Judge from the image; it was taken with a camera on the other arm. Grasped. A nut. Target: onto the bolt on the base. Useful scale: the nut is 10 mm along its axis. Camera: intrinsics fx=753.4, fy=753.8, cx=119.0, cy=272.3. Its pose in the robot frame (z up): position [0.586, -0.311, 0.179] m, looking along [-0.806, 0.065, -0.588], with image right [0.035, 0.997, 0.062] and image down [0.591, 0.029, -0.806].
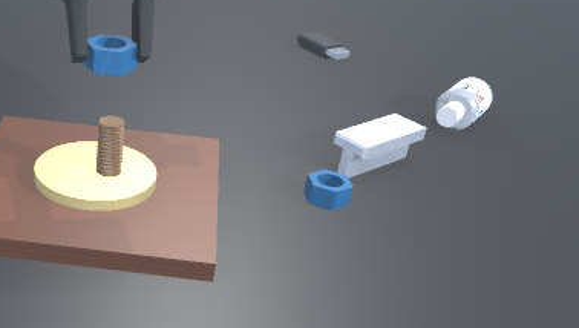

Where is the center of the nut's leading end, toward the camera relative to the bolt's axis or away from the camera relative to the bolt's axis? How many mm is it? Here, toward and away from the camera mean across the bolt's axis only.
toward, 0.3 mm
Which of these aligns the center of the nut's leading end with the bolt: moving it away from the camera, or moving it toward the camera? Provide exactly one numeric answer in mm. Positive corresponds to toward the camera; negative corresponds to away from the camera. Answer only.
-0.3
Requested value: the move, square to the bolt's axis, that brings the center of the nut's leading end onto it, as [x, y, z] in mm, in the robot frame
[-0.2, 2.1, 0.0]
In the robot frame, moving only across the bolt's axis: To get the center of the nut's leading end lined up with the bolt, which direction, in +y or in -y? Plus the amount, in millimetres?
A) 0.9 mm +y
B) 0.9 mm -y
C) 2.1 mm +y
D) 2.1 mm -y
C
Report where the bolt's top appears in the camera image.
(111, 121)
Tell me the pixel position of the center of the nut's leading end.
(109, 66)
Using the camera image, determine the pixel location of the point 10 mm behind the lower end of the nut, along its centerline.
(111, 43)
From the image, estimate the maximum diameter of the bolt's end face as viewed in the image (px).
26 px
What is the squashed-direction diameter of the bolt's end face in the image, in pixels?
11 px
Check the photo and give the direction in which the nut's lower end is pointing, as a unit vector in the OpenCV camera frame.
[-0.06, 0.81, 0.59]
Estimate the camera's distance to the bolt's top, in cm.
33.5 cm
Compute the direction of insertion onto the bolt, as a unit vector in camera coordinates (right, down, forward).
[-0.06, 0.81, 0.59]
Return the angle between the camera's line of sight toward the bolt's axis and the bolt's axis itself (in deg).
65 deg
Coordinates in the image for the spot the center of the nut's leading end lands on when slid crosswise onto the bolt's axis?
(114, 67)
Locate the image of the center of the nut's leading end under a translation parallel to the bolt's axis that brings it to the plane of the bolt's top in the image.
(106, 121)
